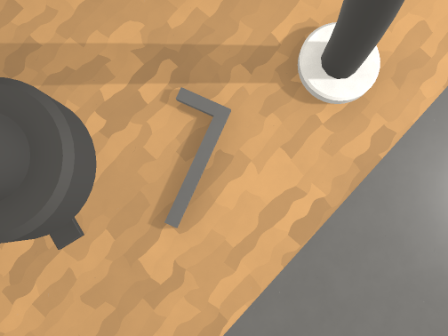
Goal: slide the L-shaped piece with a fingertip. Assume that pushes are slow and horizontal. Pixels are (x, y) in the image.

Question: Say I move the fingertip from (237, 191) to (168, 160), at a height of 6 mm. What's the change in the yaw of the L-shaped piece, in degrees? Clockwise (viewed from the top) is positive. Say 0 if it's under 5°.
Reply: 34
